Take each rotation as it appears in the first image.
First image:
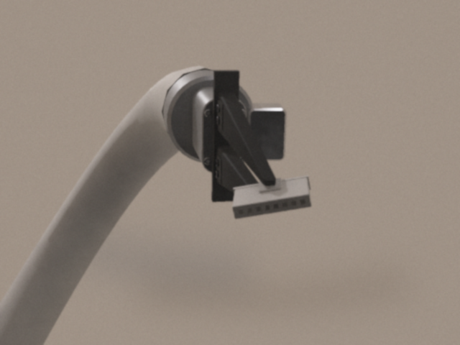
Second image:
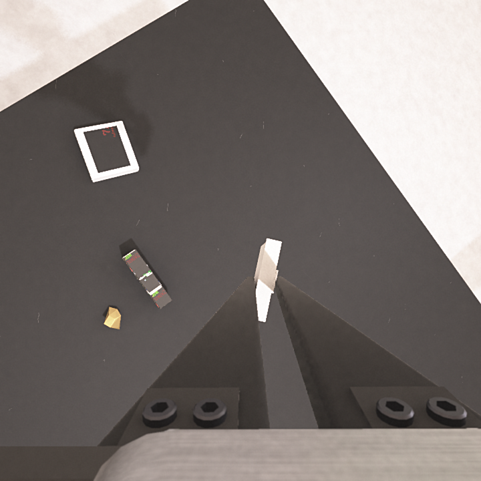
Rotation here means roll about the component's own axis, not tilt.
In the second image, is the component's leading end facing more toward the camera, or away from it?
Away
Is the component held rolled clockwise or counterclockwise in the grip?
Counterclockwise
